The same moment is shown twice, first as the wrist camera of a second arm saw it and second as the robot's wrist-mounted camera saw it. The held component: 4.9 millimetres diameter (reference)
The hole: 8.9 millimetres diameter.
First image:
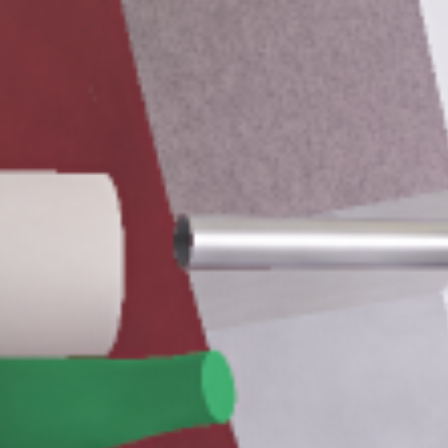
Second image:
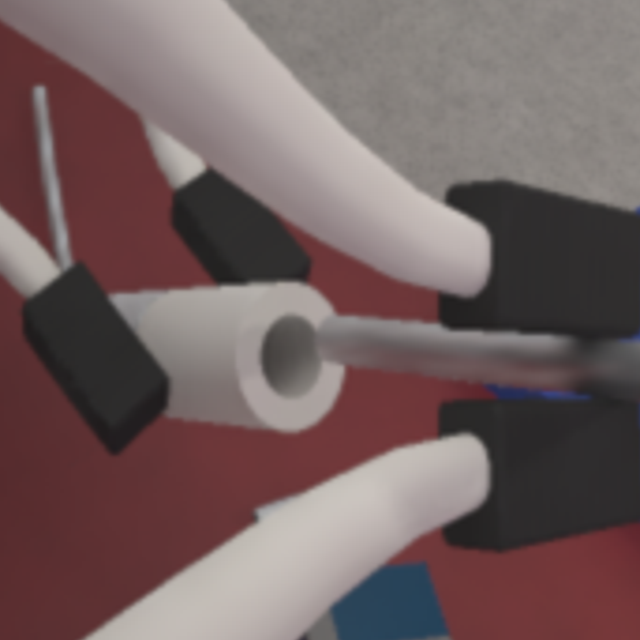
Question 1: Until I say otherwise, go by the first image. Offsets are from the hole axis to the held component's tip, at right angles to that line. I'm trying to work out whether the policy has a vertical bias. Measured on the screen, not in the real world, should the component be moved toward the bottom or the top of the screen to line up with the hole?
Bottom
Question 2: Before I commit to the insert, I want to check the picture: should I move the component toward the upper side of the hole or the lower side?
Move it toward the lower side in the picture.
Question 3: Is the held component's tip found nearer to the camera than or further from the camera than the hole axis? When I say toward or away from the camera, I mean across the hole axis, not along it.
Nearer
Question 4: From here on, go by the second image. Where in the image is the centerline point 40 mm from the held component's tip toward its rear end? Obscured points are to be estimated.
(586, 366)
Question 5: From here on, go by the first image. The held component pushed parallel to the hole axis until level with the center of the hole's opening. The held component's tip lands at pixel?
(103, 240)
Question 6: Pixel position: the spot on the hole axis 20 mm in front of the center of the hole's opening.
(310, 264)
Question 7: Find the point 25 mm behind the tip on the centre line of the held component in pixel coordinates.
(421, 243)
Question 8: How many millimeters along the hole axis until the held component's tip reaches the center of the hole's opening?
7 mm
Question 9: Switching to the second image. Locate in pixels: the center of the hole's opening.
(292, 356)
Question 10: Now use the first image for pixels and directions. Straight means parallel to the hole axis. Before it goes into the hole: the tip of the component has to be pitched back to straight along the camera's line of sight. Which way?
Away from the lens
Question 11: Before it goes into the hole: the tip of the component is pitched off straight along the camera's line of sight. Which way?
Toward the lens
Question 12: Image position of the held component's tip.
(182, 241)
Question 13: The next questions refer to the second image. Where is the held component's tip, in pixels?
(332, 339)
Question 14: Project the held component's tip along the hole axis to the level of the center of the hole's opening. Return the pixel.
(300, 338)
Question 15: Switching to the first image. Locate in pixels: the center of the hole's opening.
(101, 264)
